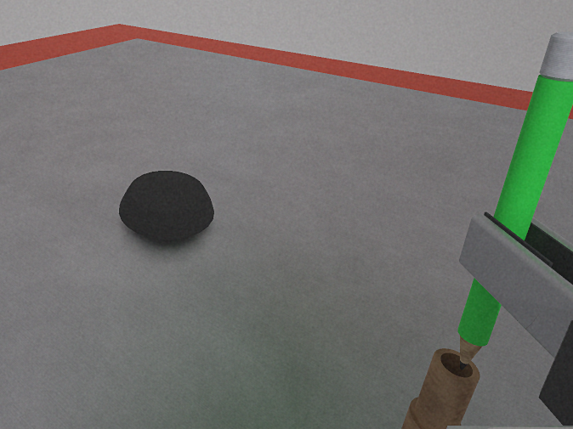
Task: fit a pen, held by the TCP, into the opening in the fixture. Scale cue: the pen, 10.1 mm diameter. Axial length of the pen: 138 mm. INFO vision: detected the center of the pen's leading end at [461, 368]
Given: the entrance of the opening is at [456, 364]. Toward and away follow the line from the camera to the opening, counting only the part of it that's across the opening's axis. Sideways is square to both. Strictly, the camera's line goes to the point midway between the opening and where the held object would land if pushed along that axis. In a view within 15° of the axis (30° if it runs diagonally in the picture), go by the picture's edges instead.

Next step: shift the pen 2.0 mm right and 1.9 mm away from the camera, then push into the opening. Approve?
No. That move goes the wrong way. Shift the pen 2.0 mm left and 1.9 mm away from the camera. Then push it straight in.
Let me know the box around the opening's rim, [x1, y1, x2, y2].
[440, 352, 472, 377]
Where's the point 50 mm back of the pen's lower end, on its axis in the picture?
[494, 270]
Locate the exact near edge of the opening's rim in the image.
[452, 373]
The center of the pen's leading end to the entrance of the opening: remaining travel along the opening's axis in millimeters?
1.1 mm
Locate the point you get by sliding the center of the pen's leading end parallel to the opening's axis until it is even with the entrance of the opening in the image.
[460, 370]
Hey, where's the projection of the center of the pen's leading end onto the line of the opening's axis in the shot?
[457, 363]
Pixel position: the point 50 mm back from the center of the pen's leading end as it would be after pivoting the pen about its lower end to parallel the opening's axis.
[499, 274]
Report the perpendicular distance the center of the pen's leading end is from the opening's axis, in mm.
2.7 mm
